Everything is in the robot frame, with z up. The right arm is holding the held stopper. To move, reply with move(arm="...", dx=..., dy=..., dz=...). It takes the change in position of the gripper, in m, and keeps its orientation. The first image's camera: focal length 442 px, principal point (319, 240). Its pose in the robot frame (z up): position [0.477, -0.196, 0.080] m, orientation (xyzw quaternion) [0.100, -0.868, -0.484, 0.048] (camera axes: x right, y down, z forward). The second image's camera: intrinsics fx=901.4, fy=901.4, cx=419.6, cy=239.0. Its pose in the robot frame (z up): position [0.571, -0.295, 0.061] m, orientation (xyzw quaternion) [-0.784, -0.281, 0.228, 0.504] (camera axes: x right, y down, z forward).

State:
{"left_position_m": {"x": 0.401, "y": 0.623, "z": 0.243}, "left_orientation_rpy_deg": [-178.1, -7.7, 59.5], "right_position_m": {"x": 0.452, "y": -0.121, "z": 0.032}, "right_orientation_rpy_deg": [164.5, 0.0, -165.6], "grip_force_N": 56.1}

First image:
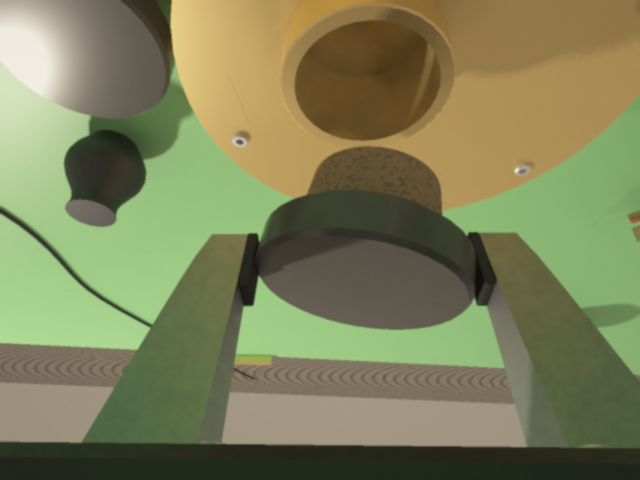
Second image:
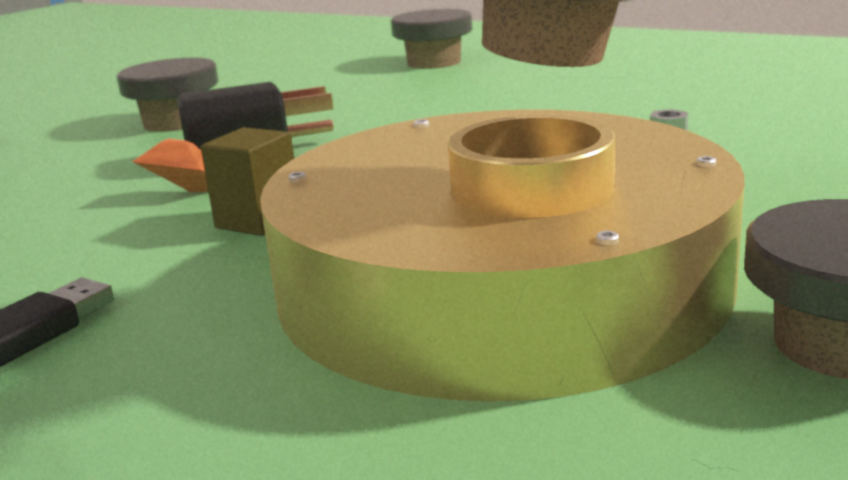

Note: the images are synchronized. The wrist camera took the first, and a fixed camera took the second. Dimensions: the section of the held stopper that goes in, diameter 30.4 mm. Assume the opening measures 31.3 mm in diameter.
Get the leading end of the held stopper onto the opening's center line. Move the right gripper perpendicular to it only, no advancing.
move(arm="right", dx=0.006, dy=-0.013, dz=0.000)
